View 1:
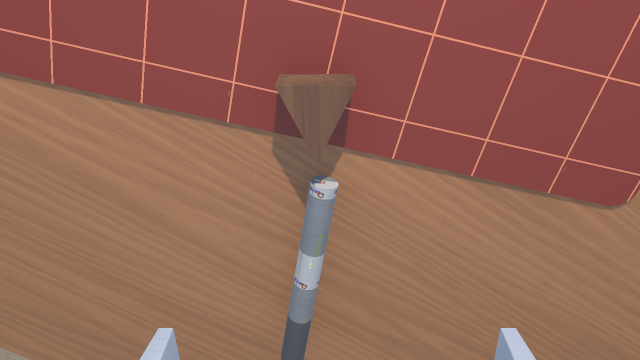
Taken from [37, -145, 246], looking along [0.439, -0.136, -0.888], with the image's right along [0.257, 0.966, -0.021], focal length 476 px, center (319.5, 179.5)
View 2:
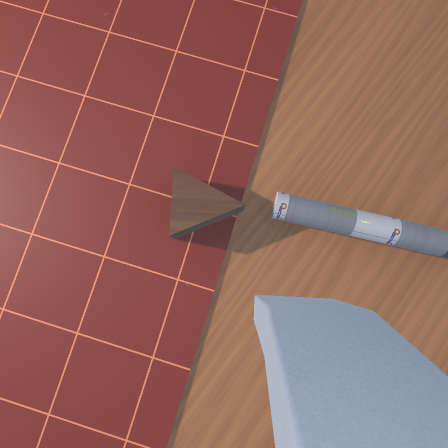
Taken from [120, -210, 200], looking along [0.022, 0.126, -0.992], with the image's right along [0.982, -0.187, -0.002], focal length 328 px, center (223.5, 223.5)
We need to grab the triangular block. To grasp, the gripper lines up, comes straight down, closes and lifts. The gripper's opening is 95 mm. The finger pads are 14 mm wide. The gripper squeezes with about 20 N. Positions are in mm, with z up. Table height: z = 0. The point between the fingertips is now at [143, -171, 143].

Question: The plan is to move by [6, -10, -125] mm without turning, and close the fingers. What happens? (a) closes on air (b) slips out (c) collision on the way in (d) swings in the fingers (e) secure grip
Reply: a

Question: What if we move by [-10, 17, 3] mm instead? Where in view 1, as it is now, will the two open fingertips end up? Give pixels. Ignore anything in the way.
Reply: [216, 316] and [559, 316]

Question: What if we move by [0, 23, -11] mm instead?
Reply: [255, 304] and [562, 304]
